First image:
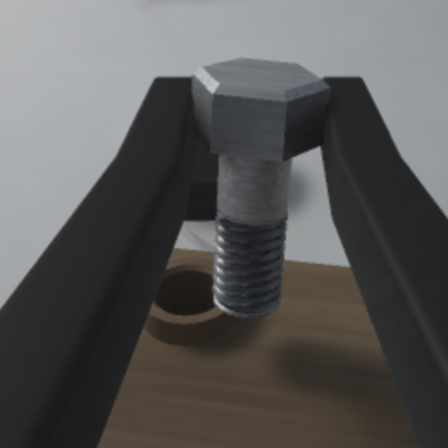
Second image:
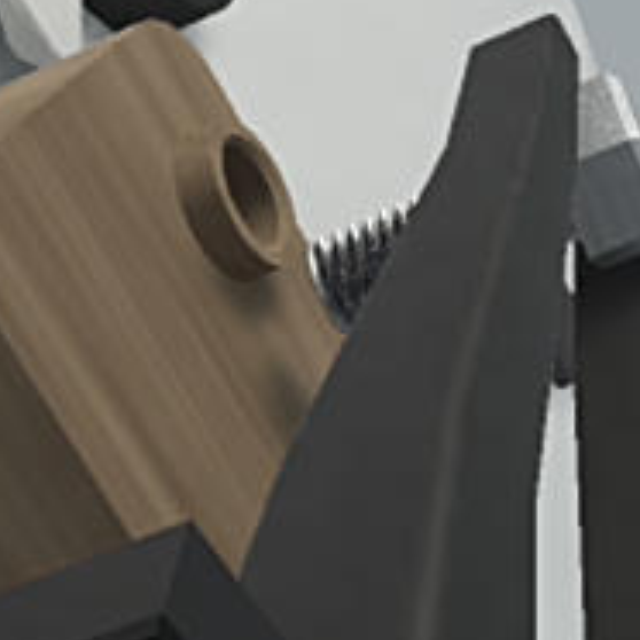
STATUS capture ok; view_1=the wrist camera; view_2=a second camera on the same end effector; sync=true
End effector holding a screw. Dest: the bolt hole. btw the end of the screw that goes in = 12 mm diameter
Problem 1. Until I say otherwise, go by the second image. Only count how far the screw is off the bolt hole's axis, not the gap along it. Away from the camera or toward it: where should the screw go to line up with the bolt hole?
Away from it

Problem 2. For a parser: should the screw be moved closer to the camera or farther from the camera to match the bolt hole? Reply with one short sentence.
It should be moved farther from the camera.

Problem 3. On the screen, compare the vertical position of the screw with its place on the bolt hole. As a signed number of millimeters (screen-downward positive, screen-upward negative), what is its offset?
+14 mm

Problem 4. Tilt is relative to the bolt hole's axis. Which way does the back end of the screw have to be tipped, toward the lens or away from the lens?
Toward the lens

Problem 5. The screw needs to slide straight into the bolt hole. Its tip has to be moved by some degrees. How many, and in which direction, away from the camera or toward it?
8 degrees, away from the camera.
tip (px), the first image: (246, 300)
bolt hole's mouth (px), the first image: (188, 288)
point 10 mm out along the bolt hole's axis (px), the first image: (186, 244)
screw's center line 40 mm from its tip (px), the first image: (260, 75)
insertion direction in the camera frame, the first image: [0.00, 0.89, 0.45]
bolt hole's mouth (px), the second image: (256, 192)
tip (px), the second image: (326, 289)
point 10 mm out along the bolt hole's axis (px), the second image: (330, 160)
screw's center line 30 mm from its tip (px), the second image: (566, 188)
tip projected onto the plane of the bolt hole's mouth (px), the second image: (292, 303)
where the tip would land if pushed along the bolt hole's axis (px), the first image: (246, 320)

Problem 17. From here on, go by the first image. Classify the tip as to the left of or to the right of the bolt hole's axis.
right

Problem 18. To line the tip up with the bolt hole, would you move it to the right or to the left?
left
